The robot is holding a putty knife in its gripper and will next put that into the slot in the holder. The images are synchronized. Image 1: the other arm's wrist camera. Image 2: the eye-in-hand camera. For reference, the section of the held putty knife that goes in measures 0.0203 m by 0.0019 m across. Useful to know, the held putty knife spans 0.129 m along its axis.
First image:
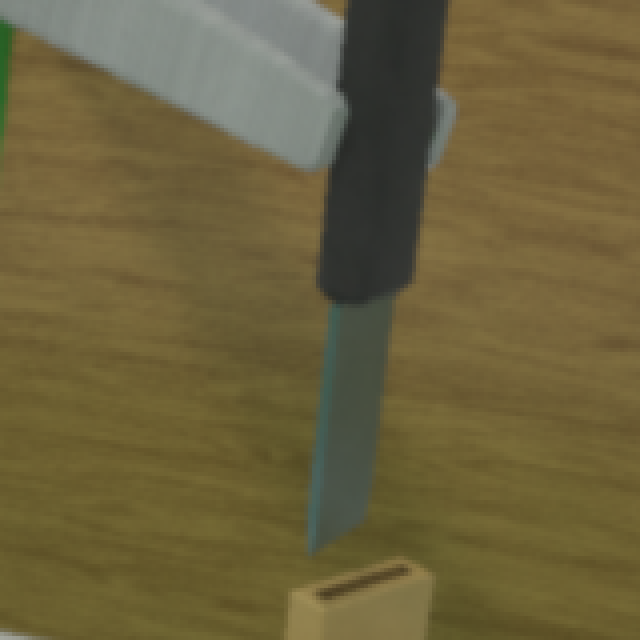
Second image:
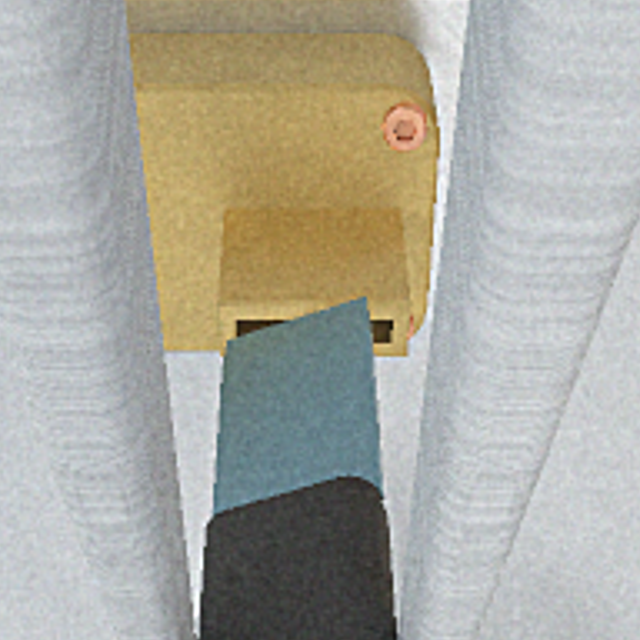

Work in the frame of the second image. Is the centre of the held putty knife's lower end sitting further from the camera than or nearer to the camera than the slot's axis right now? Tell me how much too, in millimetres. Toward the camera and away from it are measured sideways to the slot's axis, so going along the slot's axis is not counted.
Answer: nearer, 5.6 mm
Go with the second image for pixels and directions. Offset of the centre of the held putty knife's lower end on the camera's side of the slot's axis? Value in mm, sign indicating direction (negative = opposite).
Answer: 5.6
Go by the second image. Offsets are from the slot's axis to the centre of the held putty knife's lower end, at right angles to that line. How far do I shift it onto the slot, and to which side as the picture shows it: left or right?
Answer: 2.4 mm to the right
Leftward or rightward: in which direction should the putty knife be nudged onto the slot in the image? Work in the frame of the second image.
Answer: Rightward
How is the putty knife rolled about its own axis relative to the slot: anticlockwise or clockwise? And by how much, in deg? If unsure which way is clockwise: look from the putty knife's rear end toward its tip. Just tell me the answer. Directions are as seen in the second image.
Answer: anticlockwise, 19.3 deg
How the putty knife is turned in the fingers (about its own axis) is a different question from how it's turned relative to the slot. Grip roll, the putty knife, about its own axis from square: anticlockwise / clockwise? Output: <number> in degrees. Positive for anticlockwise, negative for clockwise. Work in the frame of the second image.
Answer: 19.3
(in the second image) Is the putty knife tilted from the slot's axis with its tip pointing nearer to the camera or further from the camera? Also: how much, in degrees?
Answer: 0.0 deg
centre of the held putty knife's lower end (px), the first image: (336, 536)
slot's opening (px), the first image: (364, 581)
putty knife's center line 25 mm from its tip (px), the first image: (352, 399)
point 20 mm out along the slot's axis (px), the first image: (378, 475)
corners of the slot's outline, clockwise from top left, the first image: (310, 592), (401, 564), (416, 571), (325, 600)
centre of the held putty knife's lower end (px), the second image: (296, 321)
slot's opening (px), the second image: (314, 331)
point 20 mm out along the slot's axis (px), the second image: (315, 411)
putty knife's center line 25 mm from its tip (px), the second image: (296, 427)
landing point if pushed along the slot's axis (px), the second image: (296, 294)
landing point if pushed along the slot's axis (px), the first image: (332, 572)
